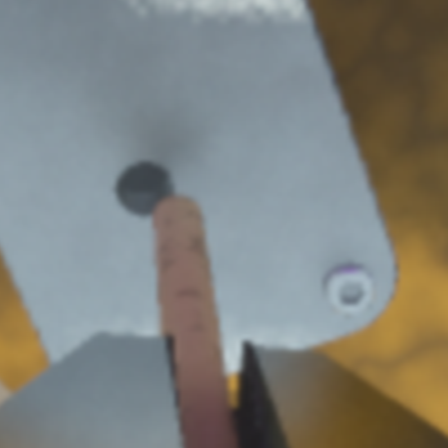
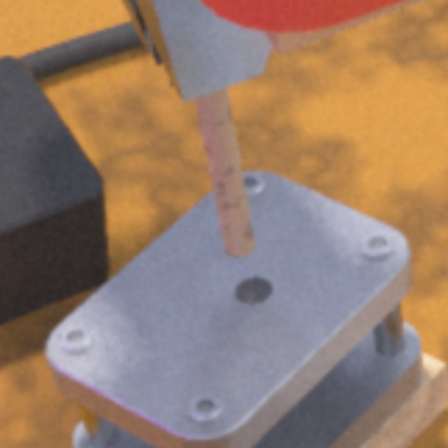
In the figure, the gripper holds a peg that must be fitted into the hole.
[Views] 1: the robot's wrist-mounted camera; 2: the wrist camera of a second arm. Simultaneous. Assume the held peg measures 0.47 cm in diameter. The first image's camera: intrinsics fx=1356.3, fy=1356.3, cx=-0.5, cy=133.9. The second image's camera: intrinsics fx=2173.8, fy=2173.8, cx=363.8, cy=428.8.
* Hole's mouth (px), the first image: x=144, y=189
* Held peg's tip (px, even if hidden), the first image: x=177, y=216
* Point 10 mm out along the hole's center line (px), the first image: x=150, y=229
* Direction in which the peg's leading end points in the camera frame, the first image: [0.08, -0.32, 0.94]
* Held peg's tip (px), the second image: x=240, y=248
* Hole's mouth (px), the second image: x=253, y=290
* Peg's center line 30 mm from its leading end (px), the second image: x=212, y=97
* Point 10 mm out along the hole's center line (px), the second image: x=244, y=242
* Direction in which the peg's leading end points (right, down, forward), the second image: [0.09, 0.64, 0.76]
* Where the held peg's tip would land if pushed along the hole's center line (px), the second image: x=246, y=279
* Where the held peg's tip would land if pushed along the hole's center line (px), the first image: x=172, y=191
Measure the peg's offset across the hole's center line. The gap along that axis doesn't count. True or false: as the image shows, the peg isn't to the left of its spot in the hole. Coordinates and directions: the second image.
False
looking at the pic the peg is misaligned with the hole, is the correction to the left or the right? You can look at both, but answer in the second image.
to the right
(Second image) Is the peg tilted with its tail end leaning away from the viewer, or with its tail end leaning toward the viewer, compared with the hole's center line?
Toward
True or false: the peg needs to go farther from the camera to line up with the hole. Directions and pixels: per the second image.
False
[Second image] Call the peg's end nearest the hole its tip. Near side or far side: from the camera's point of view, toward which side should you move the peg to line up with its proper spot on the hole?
Near side
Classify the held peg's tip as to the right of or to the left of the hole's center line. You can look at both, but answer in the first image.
Right
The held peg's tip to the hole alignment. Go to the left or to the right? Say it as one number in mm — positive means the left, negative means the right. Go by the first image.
3
